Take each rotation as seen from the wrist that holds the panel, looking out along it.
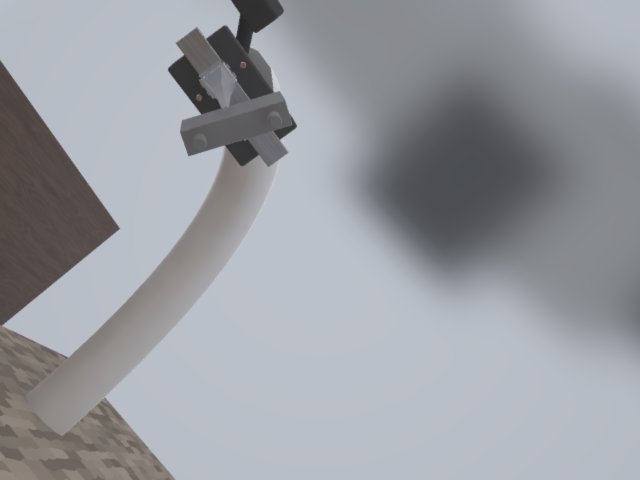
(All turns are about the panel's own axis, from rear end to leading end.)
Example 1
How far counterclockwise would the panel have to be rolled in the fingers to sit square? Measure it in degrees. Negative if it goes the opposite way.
-19

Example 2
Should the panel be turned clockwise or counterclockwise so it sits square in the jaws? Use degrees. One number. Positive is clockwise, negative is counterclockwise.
19

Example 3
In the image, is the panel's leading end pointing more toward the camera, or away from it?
Toward
